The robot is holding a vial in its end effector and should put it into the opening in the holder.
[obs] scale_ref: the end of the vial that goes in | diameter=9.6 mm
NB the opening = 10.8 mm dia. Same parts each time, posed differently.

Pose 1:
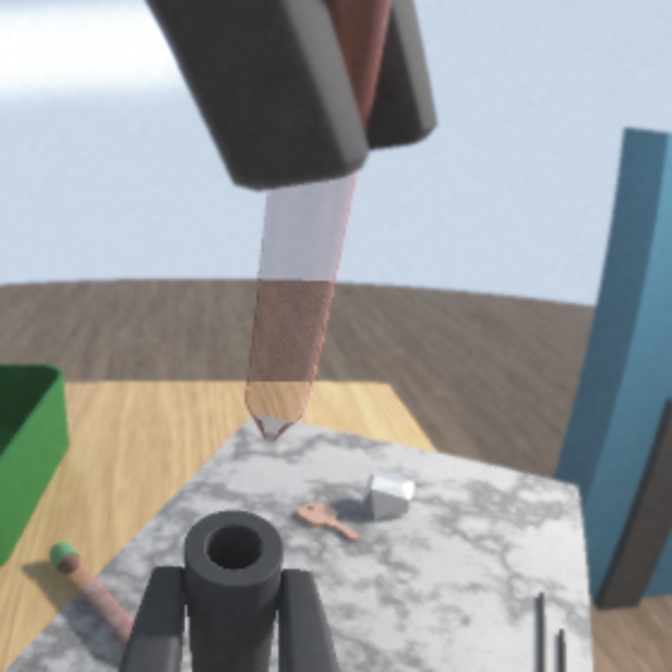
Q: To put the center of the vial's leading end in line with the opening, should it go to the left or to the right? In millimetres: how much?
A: Left, 5.4 mm
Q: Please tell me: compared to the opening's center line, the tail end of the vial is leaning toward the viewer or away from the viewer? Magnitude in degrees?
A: Toward, 9°
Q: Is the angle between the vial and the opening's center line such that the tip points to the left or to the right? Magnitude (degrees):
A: Left, 3°
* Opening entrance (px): (233, 546)

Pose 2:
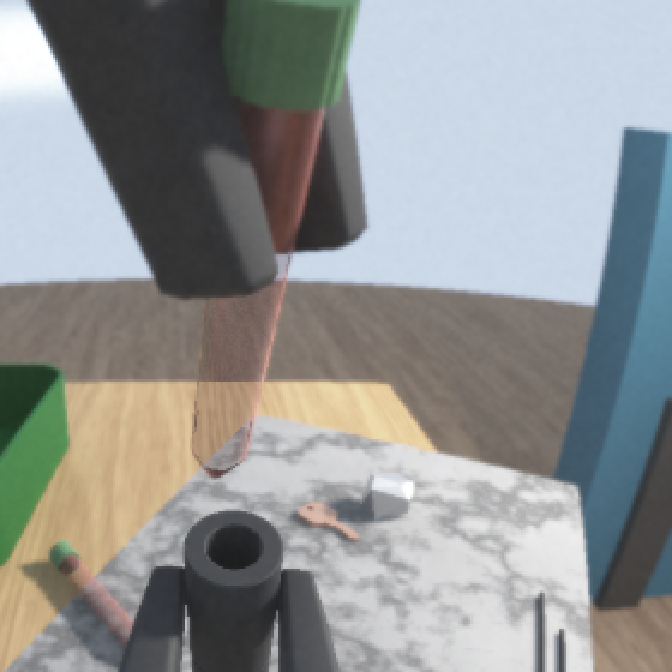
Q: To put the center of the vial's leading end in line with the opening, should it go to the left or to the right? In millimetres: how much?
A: Right, 3.6 mm
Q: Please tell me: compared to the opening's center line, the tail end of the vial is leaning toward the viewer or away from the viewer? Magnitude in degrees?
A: Toward, 12°
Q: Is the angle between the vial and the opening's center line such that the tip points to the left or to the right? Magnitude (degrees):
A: Left, 5°
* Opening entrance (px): (233, 546)

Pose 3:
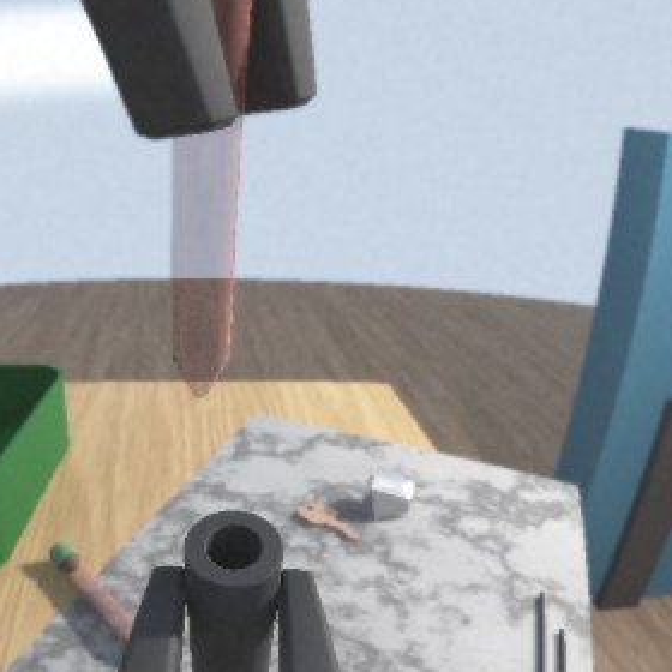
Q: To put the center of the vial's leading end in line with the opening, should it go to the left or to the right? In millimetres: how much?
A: Right, 6.2 mm
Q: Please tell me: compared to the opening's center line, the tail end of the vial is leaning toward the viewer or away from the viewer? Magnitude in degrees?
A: Toward, 2°
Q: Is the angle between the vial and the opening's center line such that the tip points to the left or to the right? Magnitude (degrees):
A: Left, 2°
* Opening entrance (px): (233, 546)

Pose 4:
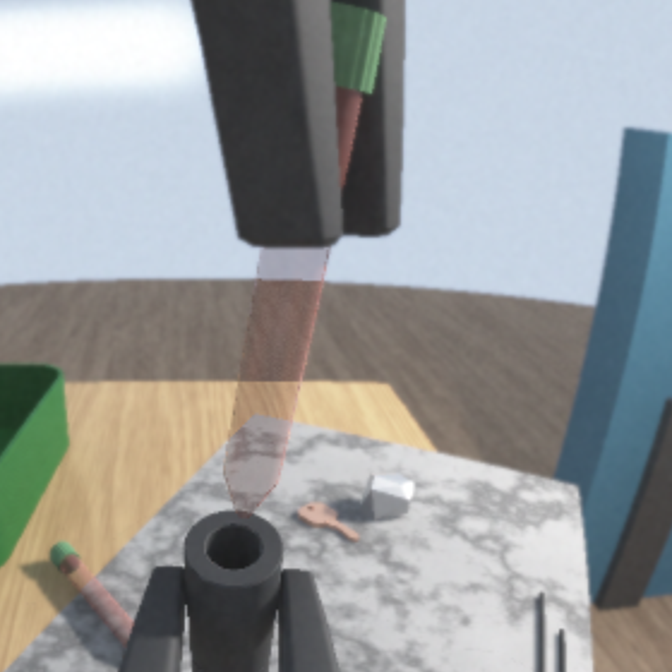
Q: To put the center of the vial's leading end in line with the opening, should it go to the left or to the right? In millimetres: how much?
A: Left, 1.5 mm
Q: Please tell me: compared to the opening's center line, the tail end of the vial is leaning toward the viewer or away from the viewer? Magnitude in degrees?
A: Away, 10°
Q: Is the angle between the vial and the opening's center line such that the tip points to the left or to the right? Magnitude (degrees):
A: Left, 7°
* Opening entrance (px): (233, 546)

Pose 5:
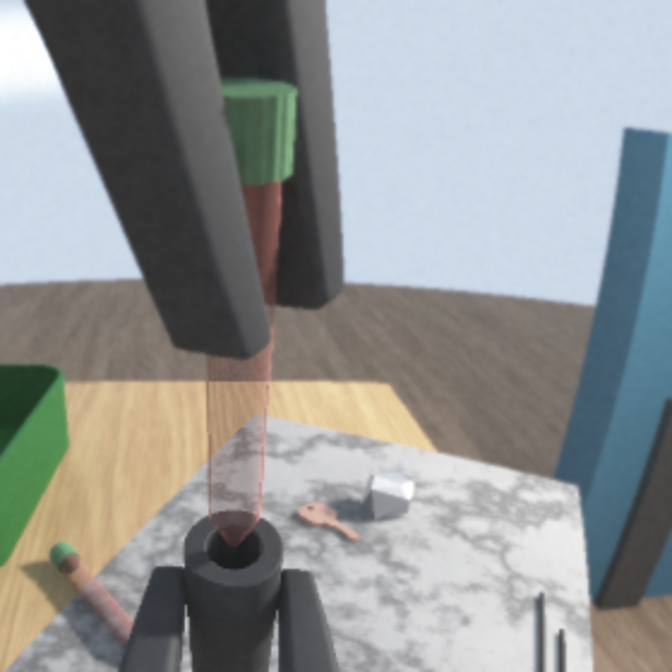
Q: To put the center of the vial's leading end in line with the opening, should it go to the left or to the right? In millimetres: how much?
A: 0.0 mm
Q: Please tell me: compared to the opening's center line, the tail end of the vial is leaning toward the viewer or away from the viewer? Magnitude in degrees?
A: 0°
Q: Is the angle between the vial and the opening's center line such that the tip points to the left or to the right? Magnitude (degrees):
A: 0°
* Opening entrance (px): (233, 546)

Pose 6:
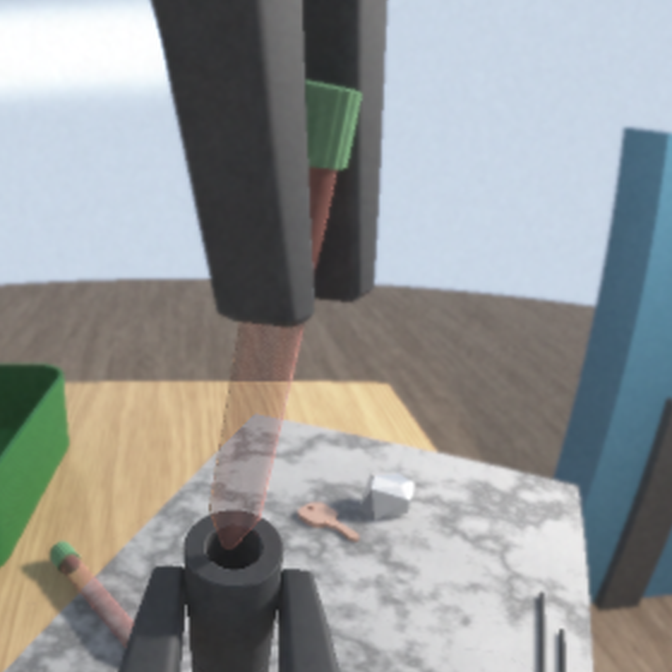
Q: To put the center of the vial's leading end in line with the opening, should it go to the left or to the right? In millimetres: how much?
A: Right, 1.1 mm
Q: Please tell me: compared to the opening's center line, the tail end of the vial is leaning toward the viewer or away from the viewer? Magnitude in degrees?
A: Away, 8°
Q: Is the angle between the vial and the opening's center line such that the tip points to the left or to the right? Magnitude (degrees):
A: Left, 7°
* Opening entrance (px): (233, 546)

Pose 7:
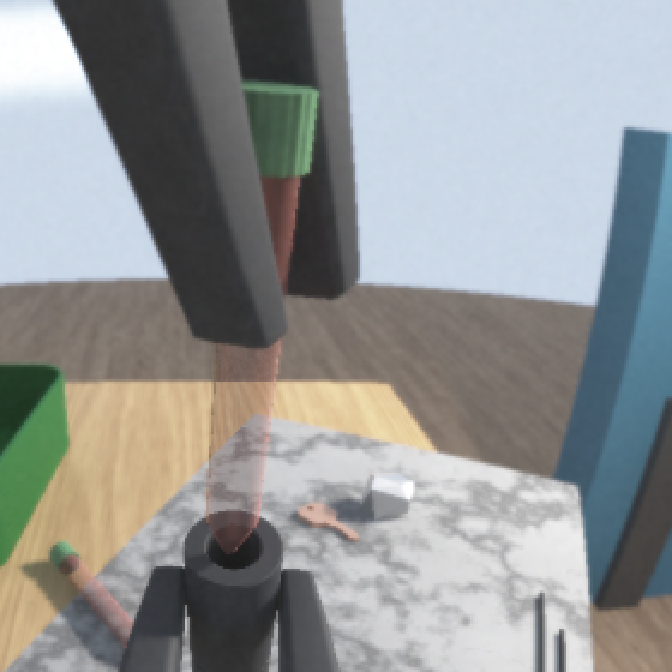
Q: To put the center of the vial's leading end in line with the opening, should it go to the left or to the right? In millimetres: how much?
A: Right, 0.9 mm
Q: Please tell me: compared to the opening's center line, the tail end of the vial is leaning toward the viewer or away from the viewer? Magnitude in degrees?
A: Away, 5°
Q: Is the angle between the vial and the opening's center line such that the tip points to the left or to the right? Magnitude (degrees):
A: Left, 3°
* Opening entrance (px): (233, 546)

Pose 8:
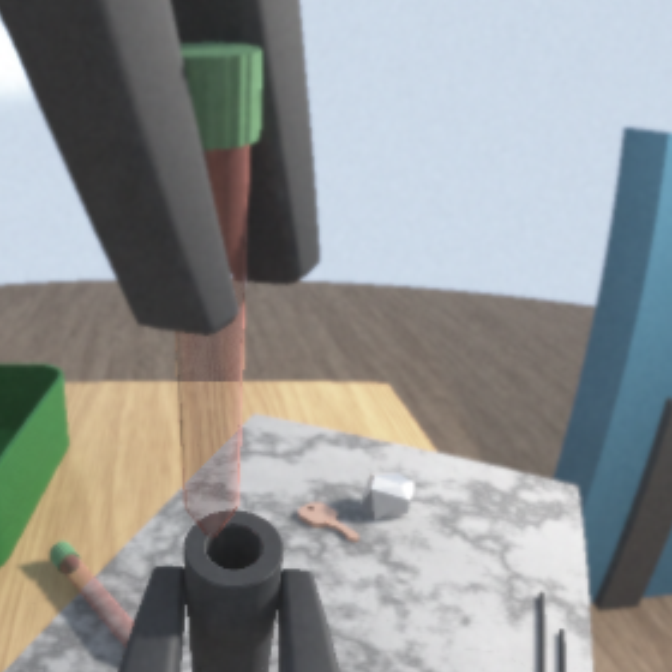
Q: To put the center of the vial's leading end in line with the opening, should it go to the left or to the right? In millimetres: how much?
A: Right, 4.2 mm
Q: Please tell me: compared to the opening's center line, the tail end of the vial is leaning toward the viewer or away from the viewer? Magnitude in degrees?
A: 0°
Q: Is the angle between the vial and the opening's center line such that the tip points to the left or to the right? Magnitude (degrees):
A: 0°
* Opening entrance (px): (233, 546)
